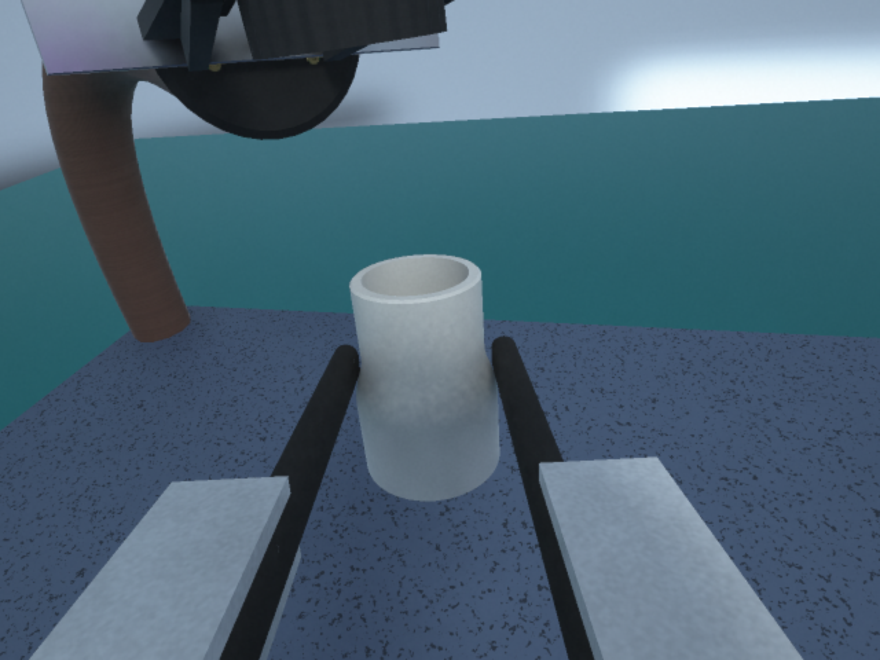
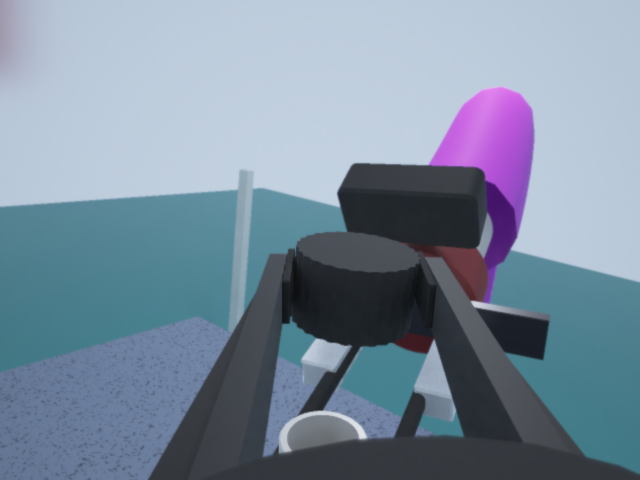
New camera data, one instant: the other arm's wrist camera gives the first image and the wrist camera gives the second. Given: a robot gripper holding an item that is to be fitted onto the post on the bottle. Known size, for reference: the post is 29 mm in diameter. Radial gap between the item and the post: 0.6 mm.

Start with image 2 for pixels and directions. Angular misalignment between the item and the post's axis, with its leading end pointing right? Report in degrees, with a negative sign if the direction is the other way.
-4
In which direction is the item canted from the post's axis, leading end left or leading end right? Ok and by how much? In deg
Left, 4°
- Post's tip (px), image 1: [415, 274]
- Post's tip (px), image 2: [323, 437]
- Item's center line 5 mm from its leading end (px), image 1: [345, 13]
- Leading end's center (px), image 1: [351, 45]
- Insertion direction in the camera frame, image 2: [-0.02, 0.94, 0.34]
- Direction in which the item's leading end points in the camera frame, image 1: [0.13, 0.86, 0.50]
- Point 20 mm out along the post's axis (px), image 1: [405, 182]
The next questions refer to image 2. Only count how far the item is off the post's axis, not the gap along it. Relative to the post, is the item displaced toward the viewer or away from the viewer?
Toward the viewer
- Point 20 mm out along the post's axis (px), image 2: [324, 385]
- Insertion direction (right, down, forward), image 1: [0.08, 0.89, 0.44]
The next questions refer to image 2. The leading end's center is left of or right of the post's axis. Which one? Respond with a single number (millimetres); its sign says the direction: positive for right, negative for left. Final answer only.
6.9
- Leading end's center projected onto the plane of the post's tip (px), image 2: [344, 443]
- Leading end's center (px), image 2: [349, 318]
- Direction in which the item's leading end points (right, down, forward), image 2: [-0.10, 0.95, 0.30]
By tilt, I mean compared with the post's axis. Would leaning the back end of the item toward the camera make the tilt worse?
No
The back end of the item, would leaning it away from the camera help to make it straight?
No
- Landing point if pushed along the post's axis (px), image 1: [381, 278]
